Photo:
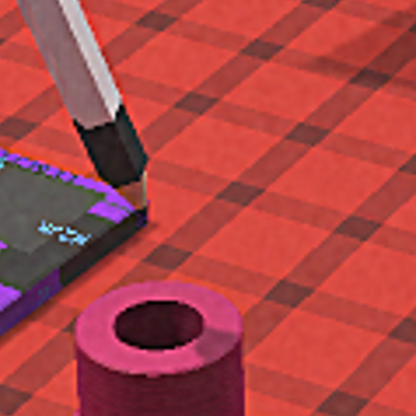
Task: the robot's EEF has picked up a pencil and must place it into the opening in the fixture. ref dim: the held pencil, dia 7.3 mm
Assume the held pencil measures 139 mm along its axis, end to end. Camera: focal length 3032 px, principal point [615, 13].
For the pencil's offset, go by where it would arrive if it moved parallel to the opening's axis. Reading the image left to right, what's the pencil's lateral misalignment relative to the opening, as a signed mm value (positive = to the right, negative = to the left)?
-1.4 mm

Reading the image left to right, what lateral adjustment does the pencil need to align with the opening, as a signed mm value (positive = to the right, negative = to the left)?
+1.4 mm

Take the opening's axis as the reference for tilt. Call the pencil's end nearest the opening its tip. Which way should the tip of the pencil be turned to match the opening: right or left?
Left

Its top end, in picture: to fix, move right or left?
right

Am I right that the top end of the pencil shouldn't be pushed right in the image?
No

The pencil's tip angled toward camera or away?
away

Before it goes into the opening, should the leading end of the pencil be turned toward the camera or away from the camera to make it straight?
toward
